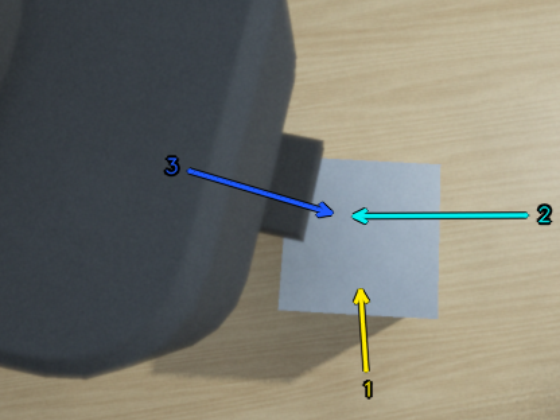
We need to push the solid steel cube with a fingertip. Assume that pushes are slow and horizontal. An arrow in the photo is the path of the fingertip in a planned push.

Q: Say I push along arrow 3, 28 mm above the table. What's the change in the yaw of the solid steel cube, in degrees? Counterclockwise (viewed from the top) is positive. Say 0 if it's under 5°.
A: -11
